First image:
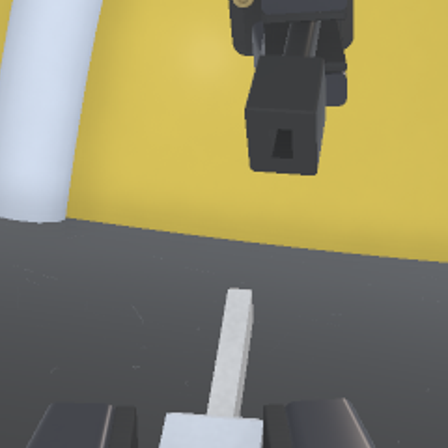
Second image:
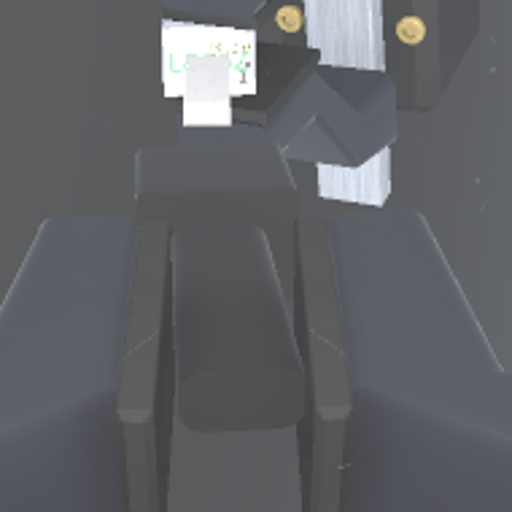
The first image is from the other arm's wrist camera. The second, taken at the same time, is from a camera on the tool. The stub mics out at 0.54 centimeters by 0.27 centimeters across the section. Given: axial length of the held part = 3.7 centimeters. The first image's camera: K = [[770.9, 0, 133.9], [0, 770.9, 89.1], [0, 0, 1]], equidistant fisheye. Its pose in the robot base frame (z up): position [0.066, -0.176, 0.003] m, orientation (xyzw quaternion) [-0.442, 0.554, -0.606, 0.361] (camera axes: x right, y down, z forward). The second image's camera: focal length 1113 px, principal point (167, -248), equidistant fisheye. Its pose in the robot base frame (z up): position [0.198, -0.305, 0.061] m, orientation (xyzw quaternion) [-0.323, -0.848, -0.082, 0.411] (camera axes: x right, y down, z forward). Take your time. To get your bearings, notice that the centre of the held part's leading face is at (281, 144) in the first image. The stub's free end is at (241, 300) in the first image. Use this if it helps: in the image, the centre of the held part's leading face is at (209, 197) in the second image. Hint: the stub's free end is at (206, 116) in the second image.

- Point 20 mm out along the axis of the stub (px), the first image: (257, 186)
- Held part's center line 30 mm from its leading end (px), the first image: (305, 23)
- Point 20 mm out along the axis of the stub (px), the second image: (202, 189)
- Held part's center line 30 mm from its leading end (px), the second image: (235, 350)
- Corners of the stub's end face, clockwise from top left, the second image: (187, 109), (225, 109), (225, 122), (187, 123)
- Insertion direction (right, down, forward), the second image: [0.05, -0.04, 1.00]
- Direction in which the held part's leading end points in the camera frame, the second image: [-0.02, 0.05, 1.00]
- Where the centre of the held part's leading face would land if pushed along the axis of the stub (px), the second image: (213, 92)
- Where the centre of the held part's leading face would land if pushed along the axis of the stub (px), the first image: (265, 296)

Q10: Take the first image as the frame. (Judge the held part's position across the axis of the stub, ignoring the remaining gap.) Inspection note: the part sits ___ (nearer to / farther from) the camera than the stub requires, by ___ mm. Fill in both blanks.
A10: Nearer to, 1.2 mm

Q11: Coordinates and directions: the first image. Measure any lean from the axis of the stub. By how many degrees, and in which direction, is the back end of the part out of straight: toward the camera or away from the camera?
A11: 5°, toward the camera

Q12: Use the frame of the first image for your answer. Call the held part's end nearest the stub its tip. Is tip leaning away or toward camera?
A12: away
